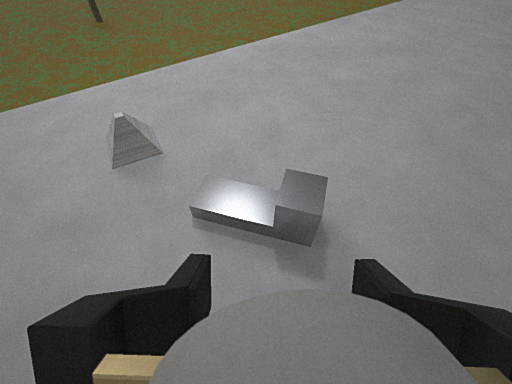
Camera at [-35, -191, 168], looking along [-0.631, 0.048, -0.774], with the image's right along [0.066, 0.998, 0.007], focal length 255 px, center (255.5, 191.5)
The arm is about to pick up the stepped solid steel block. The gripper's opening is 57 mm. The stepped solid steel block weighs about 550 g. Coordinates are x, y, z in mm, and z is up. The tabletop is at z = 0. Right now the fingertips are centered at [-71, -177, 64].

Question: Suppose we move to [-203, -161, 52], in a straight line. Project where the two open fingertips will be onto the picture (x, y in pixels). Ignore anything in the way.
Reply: [242, 117] and [316, 118]

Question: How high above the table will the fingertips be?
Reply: 52 mm

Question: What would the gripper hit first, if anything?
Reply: Nothing
